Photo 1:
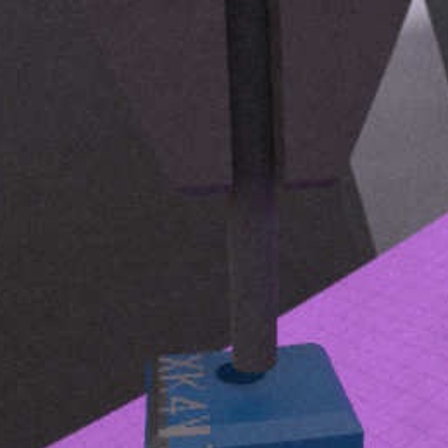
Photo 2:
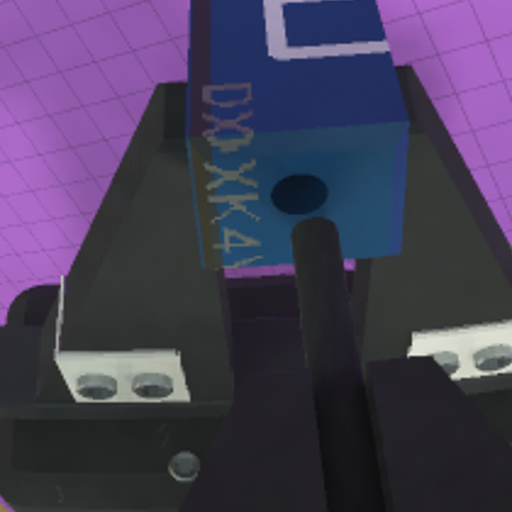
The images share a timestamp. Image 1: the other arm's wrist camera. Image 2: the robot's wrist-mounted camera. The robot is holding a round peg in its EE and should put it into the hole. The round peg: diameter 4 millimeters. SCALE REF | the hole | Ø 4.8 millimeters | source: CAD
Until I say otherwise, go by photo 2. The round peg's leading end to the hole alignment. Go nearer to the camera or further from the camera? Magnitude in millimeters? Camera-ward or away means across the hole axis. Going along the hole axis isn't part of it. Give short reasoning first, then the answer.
Photo 2: tip at [314, 234], hole at [299, 194]
Photo 1: tip at [254, 362], hole at [241, 372]
Let g be the gap along the axis, d the offset away from photo 2's camera, and s the offset to the right in photo 2
s ≈ 0.9 mm
In photo 2 it looks 3.5 mm out along the axis: 0.69 g + 0.72 d - 0.01 s = 3.5
In photo 1 it looks 0.8 mm out along the axis: 0.87 g - 0.48 d + 0.07 s = 0.8
Solving: g = 2.3 mm, d = 2.7 mm
Final answer: 2.7 mm nearer

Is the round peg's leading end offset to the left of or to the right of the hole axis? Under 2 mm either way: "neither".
neither

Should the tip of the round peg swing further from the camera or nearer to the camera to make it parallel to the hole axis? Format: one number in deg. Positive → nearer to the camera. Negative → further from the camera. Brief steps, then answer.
If it were straight, the round peg would be seen about 46° from end-on
It's seen about 46° from end-on
Its rear end leans 46 - 46 = 0°
Final answer: 0

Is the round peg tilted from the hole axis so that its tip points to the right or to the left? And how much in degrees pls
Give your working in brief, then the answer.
Tip at [314, 234]
20 mm back along its center line: [343, 431]
If it were straight, that would be at [337, 433]
The difference has a component of 6.1 px to the right
At about 14.47 px/mm, that's 6.1 / 14.47 = 0.4 mm
Its rear end leans asin(0.4 / 20) = 1° that way, so its tip points to the left
Final answer: 1° left
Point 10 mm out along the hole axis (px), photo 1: [236, 272]
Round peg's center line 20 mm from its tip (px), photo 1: [249, 138]
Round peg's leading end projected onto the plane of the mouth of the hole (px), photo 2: [312, 215]
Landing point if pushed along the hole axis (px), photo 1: [255, 384]

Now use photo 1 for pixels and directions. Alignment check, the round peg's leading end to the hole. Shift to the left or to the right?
Left

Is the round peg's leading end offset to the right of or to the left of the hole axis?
Right
